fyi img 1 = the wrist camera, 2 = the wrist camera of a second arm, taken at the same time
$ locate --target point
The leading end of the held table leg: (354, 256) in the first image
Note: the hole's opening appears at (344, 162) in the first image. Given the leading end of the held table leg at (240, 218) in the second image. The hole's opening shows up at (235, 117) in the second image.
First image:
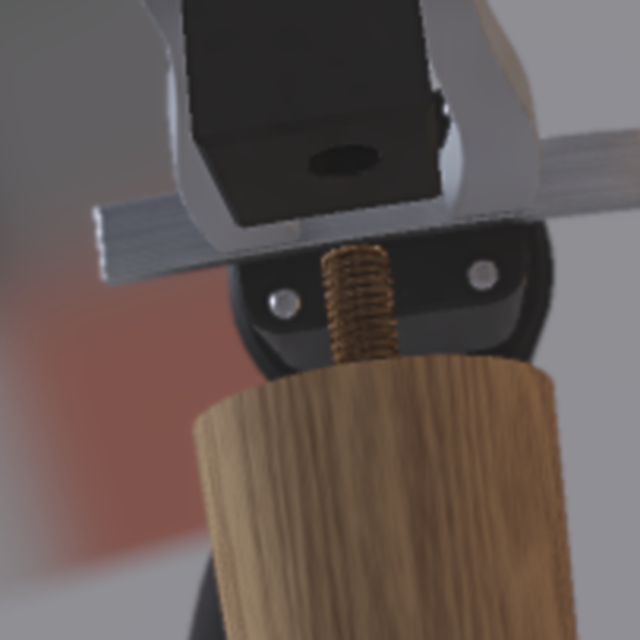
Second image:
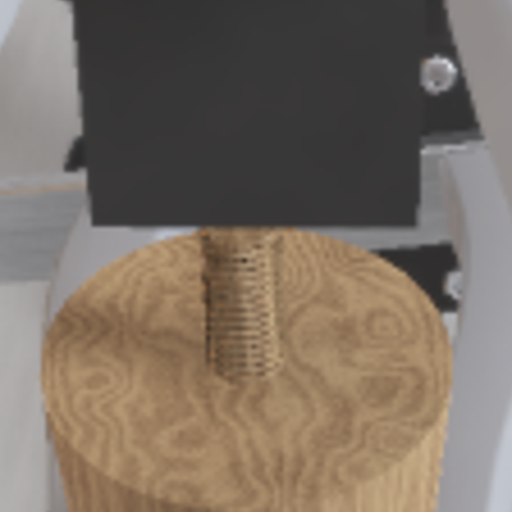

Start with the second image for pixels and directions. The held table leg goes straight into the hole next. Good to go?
Yes. It's lined up and straight, so push it straight in.
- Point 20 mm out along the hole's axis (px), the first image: (371, 375)
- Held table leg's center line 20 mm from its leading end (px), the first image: (383, 479)
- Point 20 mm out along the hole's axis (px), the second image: (243, 328)
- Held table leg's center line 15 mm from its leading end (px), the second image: (246, 367)
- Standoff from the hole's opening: 9 mm
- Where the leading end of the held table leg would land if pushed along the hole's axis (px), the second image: (237, 117)
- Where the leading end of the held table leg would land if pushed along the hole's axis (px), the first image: (342, 162)
